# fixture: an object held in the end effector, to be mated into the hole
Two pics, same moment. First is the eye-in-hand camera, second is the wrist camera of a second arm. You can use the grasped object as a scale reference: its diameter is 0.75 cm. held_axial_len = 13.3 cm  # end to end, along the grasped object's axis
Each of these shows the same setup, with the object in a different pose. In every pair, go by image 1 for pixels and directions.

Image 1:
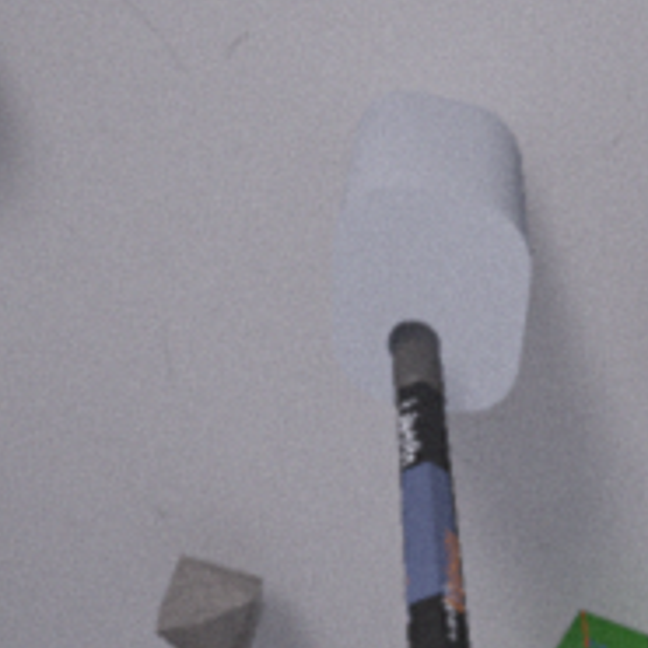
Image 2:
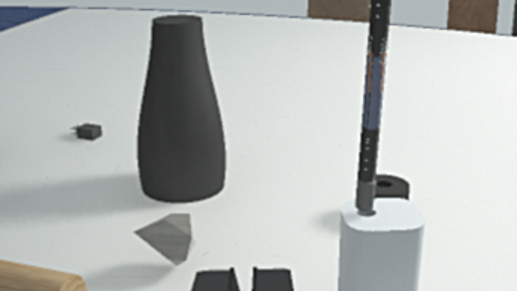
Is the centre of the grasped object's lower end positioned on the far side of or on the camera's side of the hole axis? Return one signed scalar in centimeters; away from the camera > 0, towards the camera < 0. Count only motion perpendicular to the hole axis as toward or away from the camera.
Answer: 0.1
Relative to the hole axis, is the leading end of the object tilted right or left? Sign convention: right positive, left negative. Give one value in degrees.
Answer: -3.9
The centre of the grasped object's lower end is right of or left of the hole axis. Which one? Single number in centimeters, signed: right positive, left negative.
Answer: 0.0
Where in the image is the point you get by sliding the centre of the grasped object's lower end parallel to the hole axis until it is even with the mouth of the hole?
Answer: [417, 354]

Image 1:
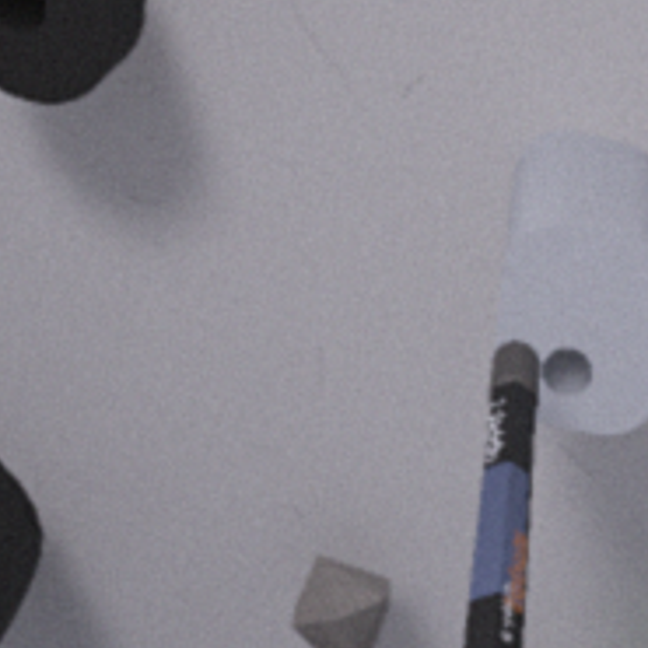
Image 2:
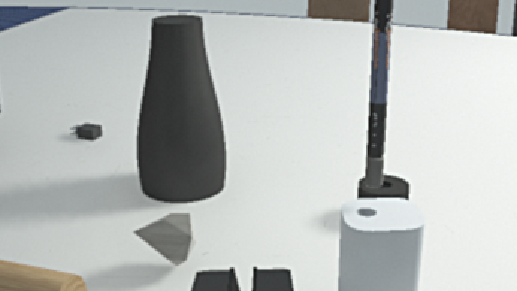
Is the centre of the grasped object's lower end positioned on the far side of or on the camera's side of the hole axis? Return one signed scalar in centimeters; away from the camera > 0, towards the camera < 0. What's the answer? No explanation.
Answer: -0.5
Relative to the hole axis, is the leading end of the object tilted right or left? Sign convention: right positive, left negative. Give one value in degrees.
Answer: 0.0
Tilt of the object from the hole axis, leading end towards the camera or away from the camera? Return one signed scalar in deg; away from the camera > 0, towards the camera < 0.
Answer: 0.0
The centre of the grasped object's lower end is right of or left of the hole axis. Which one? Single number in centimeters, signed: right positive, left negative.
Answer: -0.8
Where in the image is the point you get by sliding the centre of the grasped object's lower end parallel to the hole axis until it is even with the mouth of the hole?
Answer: [518, 338]

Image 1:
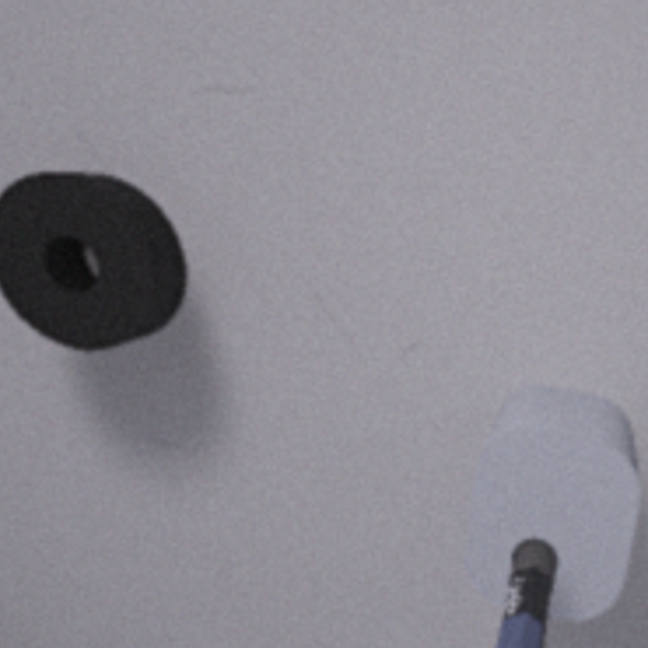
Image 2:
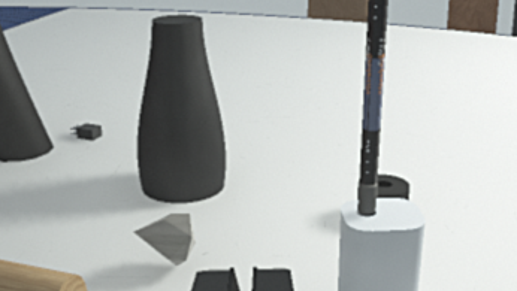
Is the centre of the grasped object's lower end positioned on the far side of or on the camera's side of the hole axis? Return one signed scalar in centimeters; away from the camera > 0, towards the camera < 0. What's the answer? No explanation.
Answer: 0.0
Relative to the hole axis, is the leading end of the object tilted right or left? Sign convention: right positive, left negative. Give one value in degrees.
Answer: 0.1
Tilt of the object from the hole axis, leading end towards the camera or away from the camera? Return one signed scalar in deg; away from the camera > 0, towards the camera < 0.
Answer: 0.0
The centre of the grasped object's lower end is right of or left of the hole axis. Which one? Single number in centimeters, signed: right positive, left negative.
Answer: 0.0
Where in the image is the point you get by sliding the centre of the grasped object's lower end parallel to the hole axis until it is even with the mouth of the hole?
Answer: [535, 561]

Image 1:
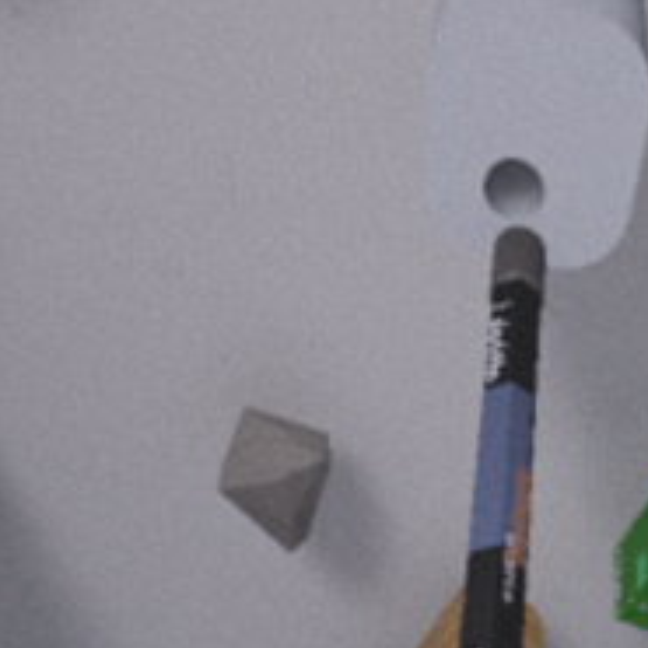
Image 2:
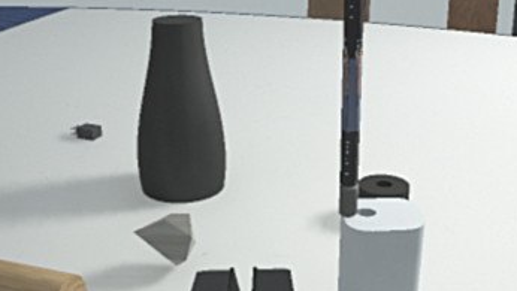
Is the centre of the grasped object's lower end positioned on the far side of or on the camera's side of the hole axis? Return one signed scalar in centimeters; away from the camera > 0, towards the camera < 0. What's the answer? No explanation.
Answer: 0.8
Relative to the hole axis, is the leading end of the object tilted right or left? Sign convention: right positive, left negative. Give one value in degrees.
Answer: 1.1
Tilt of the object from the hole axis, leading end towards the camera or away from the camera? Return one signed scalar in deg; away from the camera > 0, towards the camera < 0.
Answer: -0.6
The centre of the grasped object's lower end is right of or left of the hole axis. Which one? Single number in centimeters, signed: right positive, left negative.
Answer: 0.1
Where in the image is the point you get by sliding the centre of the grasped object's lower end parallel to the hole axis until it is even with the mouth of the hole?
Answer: [520, 247]
